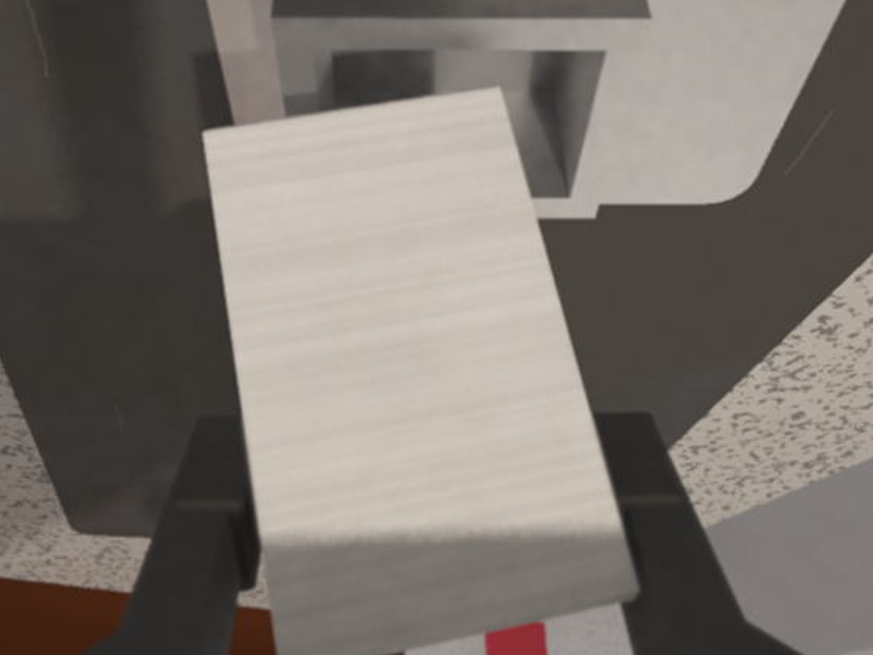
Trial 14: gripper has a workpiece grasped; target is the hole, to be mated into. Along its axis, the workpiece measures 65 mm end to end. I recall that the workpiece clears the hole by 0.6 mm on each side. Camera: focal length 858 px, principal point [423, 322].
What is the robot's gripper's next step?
Tilt the workpiece's rear end 11° left and 14° towards the camera, pivoting on its leading end. Move the workpiece 14.5 mm right and 1.0 mm away from the camera. Then guide it straight in.

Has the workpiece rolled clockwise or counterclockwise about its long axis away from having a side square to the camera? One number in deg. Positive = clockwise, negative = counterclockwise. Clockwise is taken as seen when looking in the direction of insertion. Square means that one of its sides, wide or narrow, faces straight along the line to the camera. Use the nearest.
4

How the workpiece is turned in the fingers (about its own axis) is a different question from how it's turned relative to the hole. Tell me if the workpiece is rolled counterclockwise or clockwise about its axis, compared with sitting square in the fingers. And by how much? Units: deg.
Clockwise, 1°

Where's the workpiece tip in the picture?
[356, 161]

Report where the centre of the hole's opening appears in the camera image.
[454, 131]

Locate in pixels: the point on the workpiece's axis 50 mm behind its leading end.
[427, 508]

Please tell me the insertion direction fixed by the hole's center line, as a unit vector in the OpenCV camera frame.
[-0.02, -0.84, 0.54]

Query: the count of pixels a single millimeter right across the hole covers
6.7

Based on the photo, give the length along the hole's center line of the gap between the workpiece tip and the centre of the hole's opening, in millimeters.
6.8 mm

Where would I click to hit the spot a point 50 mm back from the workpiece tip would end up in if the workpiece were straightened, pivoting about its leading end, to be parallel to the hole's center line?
[346, 491]

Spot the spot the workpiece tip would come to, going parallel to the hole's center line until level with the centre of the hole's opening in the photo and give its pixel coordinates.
[357, 127]
